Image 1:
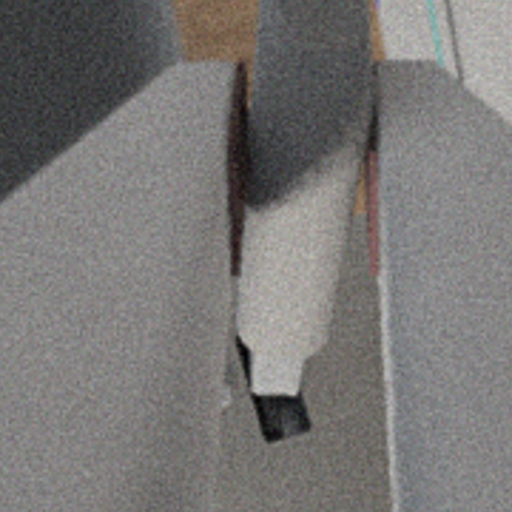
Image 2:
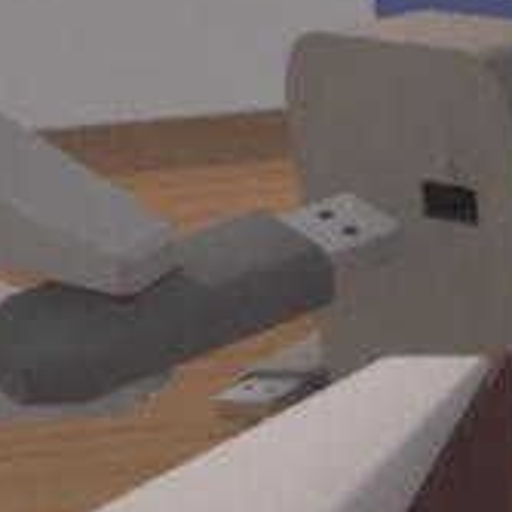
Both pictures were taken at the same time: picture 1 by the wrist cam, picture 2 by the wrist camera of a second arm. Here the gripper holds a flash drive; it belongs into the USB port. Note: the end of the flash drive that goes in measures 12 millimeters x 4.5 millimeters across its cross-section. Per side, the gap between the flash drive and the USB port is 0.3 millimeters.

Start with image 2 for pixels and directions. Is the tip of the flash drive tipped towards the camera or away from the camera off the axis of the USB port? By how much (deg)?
towards, 1.4°
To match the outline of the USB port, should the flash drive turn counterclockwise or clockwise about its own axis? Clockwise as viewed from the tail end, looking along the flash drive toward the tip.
counterclockwise
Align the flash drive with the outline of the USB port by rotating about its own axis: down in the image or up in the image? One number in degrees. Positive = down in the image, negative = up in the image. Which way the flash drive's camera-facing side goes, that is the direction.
-16.7
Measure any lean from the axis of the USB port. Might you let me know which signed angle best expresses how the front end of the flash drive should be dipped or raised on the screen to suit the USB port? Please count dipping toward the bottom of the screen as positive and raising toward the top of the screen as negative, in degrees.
+6.0°
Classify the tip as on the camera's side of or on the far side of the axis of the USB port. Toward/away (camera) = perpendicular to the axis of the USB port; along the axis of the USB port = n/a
far side
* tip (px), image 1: (275, 338)
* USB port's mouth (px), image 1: (272, 381)
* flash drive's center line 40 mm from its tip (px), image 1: (310, 77)
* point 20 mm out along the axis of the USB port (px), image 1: (264, 283)
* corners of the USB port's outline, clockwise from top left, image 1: (233, 335), (279, 322), (313, 430), (265, 444)
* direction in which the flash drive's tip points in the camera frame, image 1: [-0.07, 0.69, 0.72]
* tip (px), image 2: (378, 223)
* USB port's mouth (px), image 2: (450, 203)
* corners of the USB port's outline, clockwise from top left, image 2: (420, 179), (475, 189), (480, 227), (425, 216)
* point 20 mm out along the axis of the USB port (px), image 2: (311, 238)
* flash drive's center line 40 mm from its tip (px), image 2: (83, 335)
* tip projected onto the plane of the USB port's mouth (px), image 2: (447, 206)
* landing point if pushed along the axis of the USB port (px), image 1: (278, 386)
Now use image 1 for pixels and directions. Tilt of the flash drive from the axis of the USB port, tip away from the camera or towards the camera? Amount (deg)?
towards, 1.4°
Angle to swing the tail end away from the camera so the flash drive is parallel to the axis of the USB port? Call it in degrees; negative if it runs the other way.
-1.4
